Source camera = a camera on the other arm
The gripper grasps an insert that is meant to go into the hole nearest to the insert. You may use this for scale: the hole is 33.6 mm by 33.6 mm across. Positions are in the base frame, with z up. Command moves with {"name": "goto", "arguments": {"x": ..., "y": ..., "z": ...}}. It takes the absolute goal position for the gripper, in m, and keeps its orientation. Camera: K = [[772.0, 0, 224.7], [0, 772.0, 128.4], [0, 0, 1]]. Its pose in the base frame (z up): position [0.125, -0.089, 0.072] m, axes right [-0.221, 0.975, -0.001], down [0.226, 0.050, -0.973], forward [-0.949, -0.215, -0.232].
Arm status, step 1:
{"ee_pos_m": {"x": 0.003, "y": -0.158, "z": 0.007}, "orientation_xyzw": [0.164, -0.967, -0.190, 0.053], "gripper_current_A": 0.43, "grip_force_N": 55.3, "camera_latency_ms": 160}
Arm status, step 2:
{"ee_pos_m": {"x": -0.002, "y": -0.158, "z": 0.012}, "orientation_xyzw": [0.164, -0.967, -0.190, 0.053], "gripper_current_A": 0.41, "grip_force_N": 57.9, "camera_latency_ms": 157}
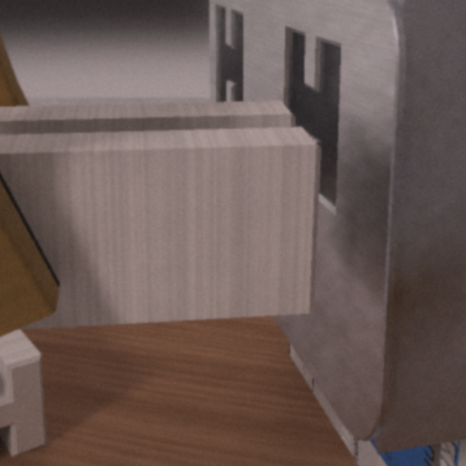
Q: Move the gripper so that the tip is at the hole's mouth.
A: {"name": "goto", "arguments": {"x": -0.025, "y": -0.159, "z": 0.024}}

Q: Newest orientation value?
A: [0.164, -0.967, -0.190, 0.053]
